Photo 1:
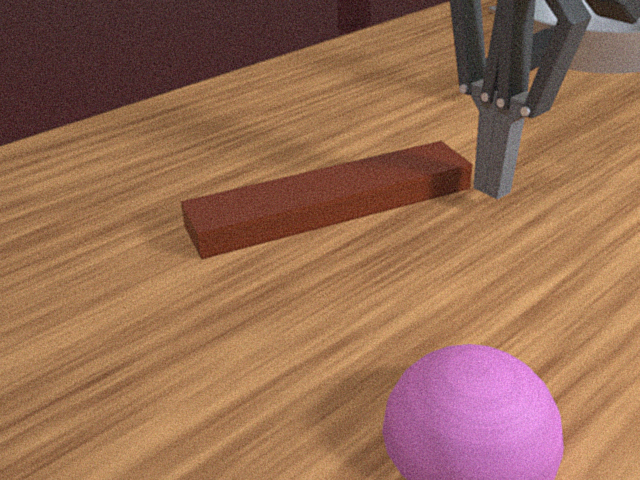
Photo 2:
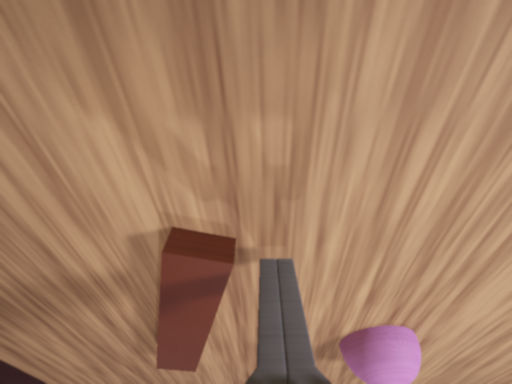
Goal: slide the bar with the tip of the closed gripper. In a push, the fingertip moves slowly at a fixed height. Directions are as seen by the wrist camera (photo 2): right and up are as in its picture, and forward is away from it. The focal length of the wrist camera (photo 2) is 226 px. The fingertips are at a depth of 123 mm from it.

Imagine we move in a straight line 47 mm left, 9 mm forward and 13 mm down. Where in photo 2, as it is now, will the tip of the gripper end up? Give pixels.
(194, 282)

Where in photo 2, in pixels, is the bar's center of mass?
(187, 318)

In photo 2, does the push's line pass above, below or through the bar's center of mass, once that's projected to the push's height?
Above it

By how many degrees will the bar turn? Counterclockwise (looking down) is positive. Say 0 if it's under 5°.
15

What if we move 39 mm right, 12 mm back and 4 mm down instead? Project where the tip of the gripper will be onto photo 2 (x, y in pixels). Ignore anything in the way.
(357, 281)
